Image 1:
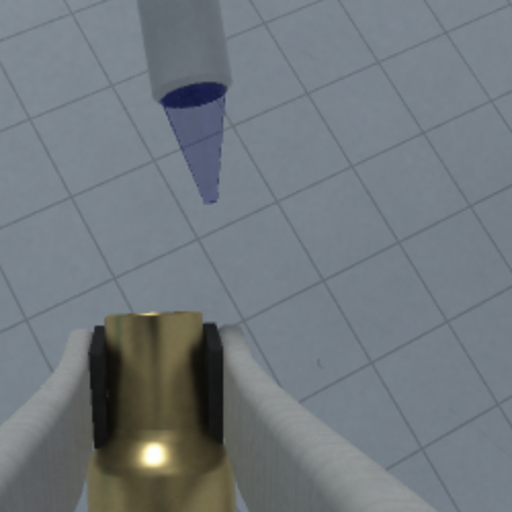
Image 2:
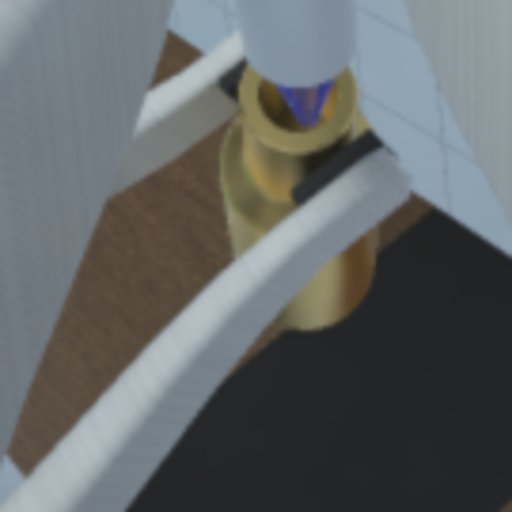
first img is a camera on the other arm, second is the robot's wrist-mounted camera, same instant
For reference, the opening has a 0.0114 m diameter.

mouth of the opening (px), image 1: [153, 313]
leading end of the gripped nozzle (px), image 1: [210, 202]
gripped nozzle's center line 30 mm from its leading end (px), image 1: [181, 25]
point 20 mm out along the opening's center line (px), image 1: [148, 197]
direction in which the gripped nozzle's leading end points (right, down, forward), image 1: [0.16, 0.99, -0.02]
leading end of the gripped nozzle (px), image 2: [308, 119]
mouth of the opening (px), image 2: [298, 93]
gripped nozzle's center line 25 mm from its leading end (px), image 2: [296, 5]
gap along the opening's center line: 17.8 mm
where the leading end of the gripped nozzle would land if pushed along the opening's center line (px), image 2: [310, 172]
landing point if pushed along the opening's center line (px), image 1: [215, 310]
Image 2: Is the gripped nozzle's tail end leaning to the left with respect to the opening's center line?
yes
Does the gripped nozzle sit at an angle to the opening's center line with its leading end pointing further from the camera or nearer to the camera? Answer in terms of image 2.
nearer
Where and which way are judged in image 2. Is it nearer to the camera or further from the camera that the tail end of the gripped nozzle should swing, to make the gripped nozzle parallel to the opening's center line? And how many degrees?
nearer, 7 degrees
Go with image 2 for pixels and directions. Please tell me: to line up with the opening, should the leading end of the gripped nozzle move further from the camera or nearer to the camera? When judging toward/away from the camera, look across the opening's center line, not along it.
further
